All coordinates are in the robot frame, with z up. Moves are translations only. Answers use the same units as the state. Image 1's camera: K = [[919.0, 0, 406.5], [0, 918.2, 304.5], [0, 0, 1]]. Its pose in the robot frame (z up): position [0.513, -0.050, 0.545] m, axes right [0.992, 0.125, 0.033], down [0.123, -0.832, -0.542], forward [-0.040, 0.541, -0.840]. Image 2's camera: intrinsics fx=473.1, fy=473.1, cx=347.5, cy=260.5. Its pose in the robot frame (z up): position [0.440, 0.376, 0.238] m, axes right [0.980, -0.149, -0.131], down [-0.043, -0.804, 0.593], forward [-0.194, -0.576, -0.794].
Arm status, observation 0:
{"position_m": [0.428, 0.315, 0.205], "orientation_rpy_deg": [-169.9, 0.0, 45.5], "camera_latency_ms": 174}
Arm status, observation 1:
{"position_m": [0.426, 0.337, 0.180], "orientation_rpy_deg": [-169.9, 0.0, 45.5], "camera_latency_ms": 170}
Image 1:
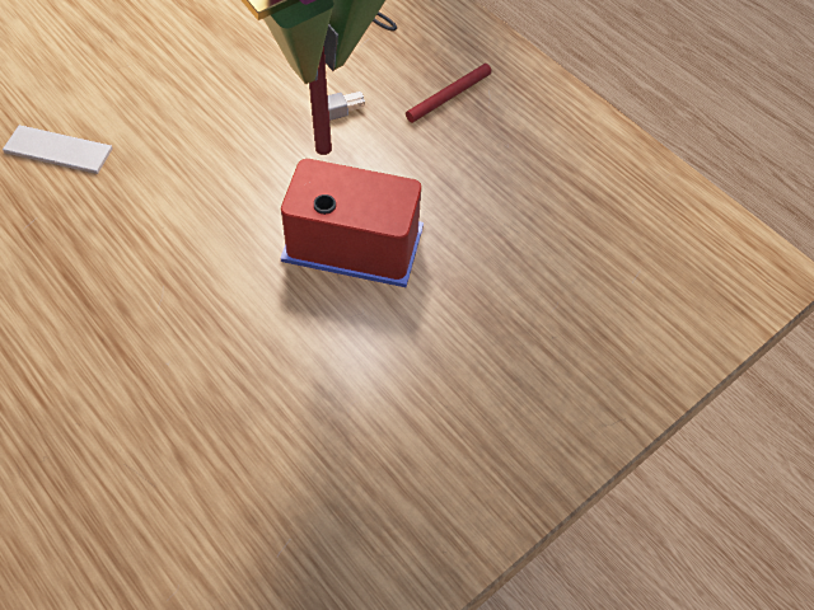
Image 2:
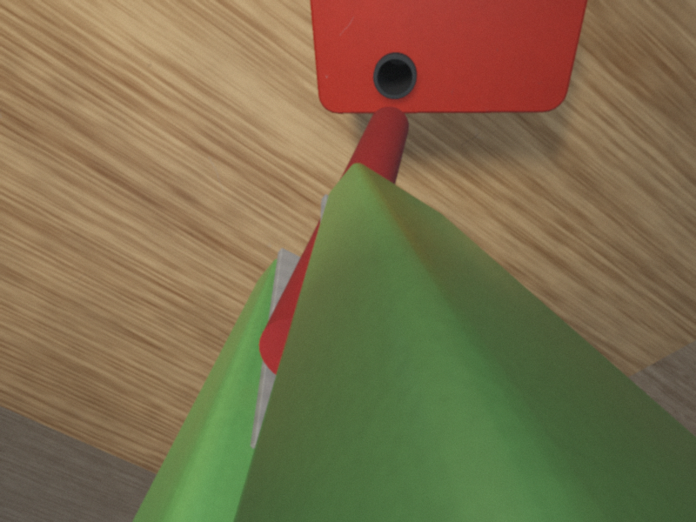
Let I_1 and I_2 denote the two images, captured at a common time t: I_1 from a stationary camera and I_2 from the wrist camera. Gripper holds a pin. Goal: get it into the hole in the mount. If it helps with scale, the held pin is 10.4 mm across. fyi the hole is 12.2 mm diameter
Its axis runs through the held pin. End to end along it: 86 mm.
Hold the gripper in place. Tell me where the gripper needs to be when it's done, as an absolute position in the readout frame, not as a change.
[0.426, 0.337, 0.180]
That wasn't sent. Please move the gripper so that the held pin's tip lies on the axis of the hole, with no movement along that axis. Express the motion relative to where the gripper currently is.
[-0.001, -0.001, 0.000]
